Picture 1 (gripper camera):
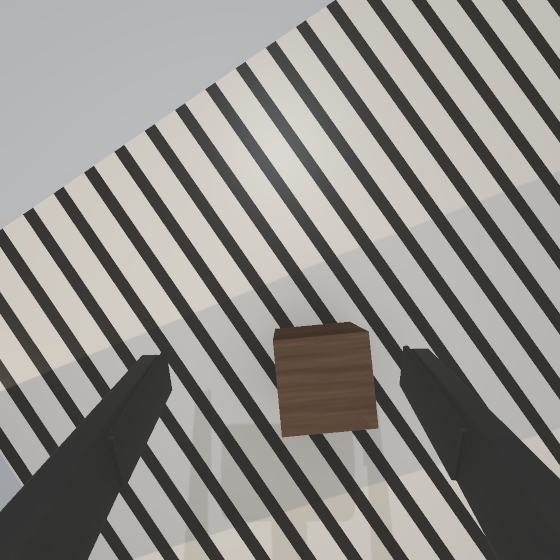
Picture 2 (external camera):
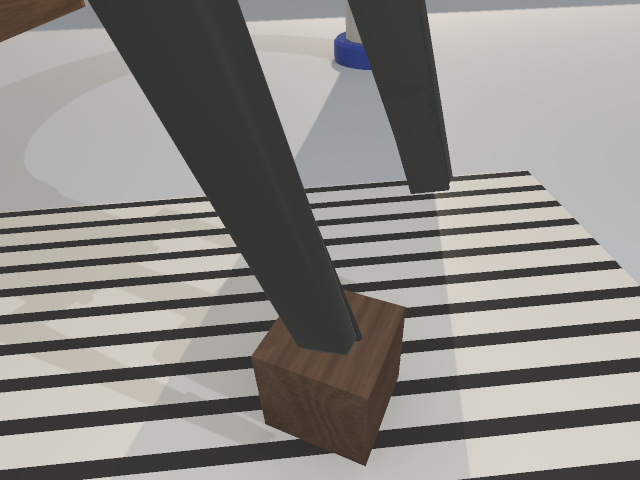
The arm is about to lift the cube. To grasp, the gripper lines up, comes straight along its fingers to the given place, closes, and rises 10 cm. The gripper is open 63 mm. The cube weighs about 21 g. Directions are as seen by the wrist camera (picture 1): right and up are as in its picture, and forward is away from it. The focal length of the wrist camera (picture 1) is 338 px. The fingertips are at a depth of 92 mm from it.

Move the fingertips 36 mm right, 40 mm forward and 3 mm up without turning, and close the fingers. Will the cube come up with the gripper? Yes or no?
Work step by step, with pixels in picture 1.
Open fingertips: (293, 335) and (455, 331)
Their height above the table: 15 mm
Way in: a finger hits the cube at (293, 380).
Answer: No

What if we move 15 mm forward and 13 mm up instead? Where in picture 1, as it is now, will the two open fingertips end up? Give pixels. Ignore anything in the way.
(184, 316) and (384, 311)
